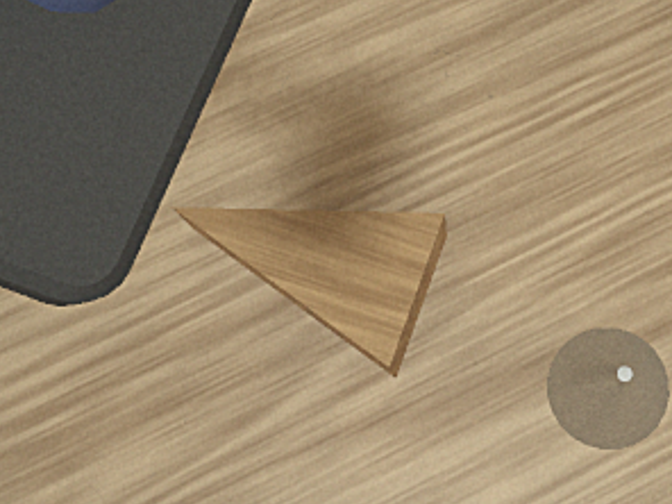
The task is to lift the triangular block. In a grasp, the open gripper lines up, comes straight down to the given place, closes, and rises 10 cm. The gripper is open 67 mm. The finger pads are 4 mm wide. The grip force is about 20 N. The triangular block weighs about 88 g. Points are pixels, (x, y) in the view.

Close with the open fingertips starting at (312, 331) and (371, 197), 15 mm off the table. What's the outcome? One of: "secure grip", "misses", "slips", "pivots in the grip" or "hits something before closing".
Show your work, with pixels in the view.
Way in: clear.
The fingers overlap it by 22 mm from their tips.
Width at the pads: 47 mm
Once gripped, the pads press on it about 15° from head-on.
Weight: about 88 g
Center of mass: (340, 271), 2 mm horizontally from the middle of where it's gripped
The pads can hold that.
Answer: secure grip
